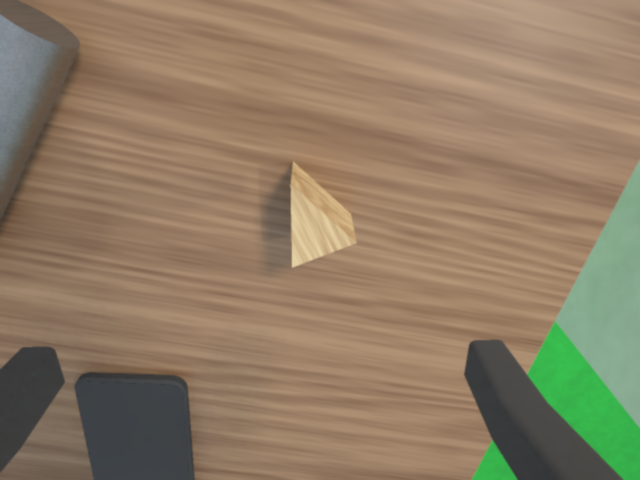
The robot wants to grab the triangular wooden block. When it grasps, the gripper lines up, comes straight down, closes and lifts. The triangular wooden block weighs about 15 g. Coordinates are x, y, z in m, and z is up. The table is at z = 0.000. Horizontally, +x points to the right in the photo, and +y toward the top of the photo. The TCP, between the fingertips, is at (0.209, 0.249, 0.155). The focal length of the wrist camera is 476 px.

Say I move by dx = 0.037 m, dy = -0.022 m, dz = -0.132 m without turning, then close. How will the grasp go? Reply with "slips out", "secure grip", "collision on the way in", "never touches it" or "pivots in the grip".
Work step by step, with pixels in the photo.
Open fingertips: (269, 222) and (456, 219)
Their height above the table: 0.023 m
Way in: clear.
The fingers overlap it by 0.014 m from their tips.
Width at the pads: 0.030 m
Once gripped, the pads press on it about 25° from head-on.
Weight: about 15 g
Center of mass: (313, 217), 0.004 m horizontally from the middle of where it's gripped
The pads can hold that.
Answer: secure grip

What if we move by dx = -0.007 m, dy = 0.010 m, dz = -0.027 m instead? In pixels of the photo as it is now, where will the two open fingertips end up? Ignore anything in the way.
(72, 269) and (417, 265)

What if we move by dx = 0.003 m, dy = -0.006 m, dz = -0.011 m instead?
(97, 355) and (459, 349)

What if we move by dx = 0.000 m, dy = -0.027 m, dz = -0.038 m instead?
(134, 352) and (421, 348)

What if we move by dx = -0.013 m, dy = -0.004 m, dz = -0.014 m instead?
(40, 340) and (399, 335)

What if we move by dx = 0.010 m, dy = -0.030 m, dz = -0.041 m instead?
(168, 353) and (446, 349)

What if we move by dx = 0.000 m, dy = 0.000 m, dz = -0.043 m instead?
(125, 273) and (425, 269)

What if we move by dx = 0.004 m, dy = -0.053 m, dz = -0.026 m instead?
(149, 438) and (434, 432)
